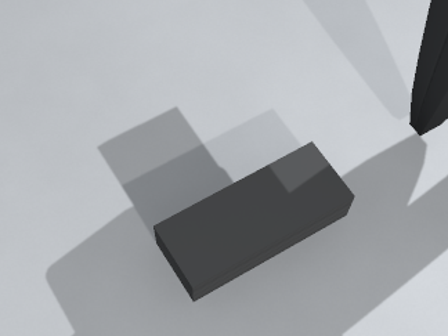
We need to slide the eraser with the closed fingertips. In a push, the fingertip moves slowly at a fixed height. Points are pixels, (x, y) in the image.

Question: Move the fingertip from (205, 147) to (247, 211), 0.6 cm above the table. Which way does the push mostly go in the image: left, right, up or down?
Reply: down

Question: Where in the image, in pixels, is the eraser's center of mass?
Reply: (253, 220)

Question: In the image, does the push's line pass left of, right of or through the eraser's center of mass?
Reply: Through it

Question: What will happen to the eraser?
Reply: It slides along with almost no turn.
